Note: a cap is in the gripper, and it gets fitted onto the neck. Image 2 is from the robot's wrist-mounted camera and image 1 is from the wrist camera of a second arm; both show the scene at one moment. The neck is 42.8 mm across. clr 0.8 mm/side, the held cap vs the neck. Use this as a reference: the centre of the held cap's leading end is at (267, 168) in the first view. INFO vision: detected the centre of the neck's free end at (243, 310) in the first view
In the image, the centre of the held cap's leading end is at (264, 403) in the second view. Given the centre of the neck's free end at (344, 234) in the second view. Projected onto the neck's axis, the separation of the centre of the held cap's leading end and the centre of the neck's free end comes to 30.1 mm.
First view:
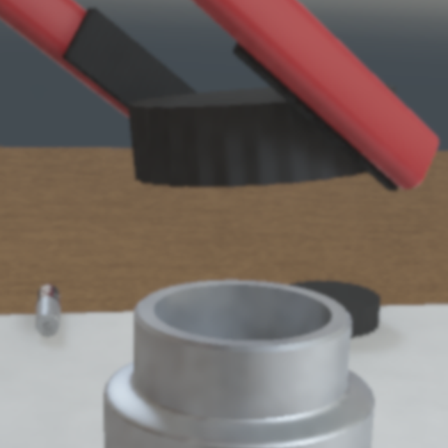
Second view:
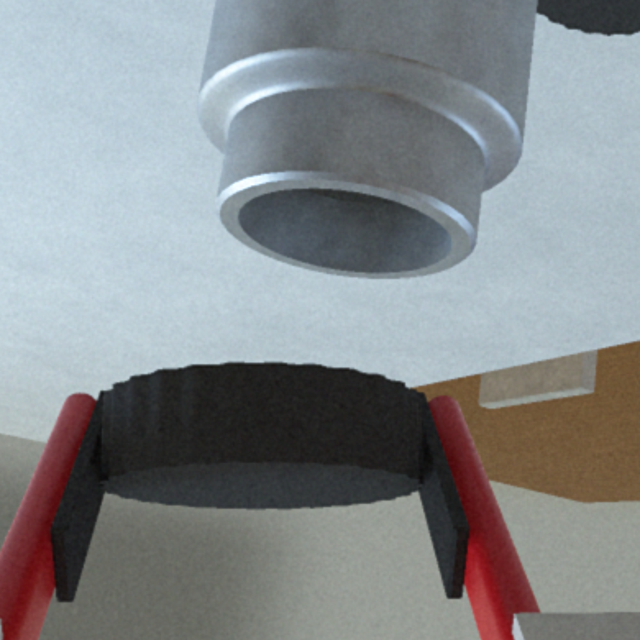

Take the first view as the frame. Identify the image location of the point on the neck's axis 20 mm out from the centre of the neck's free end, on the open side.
(246, 211)

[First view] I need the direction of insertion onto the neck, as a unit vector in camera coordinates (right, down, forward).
[-0.06, 0.94, 0.35]

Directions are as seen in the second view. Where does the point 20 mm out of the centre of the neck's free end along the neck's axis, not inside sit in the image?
(327, 352)

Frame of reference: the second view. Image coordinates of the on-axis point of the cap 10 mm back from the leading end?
(263, 468)

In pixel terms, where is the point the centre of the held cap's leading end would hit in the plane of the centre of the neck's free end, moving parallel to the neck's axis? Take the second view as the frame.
(292, 220)

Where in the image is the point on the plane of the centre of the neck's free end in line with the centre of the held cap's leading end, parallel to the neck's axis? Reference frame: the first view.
(261, 325)

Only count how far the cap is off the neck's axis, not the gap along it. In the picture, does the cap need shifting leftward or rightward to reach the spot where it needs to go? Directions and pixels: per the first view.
It needs shifting leftward.

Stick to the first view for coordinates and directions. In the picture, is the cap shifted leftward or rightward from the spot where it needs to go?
It's shifted rightward.

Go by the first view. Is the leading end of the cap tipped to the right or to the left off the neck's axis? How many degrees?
right, 6.5°

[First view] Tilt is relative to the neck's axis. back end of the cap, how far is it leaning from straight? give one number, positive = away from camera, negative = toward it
+5.2°

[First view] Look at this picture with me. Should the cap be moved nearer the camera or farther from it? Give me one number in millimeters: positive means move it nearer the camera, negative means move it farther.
-8.3 mm

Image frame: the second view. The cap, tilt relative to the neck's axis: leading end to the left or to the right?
left

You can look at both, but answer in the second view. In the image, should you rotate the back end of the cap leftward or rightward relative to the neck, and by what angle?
Leftward, 8.2°
